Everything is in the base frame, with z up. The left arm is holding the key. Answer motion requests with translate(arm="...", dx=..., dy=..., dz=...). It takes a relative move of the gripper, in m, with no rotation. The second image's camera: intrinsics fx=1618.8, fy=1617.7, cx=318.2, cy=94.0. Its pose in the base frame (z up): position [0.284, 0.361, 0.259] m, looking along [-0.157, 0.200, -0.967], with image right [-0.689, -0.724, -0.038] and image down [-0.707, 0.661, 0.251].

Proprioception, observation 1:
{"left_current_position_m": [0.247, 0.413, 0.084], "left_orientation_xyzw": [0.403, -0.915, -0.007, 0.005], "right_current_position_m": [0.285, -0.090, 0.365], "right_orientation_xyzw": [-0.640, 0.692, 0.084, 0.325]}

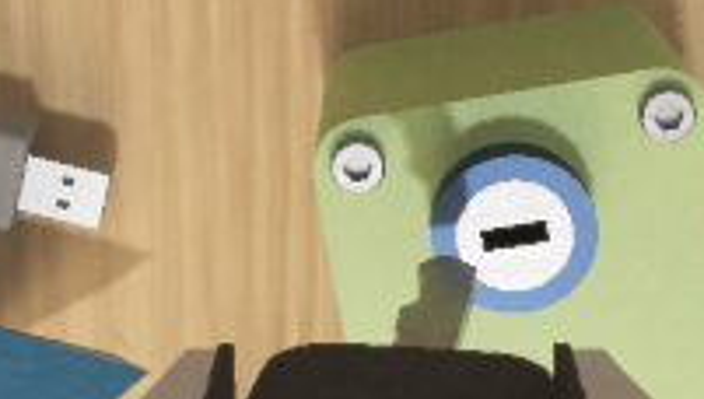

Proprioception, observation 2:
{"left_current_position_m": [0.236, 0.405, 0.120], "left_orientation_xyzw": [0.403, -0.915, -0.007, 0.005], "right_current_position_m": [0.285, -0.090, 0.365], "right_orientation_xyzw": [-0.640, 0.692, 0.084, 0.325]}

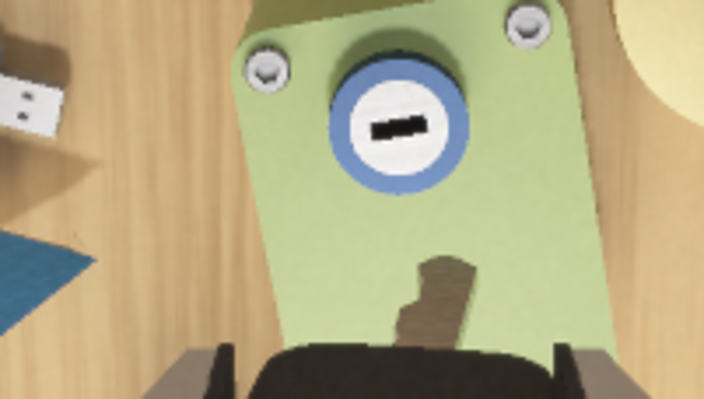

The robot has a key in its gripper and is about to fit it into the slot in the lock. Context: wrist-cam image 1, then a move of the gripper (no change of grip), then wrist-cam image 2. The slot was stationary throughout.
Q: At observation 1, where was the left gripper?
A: [0.247, 0.413, 0.084]
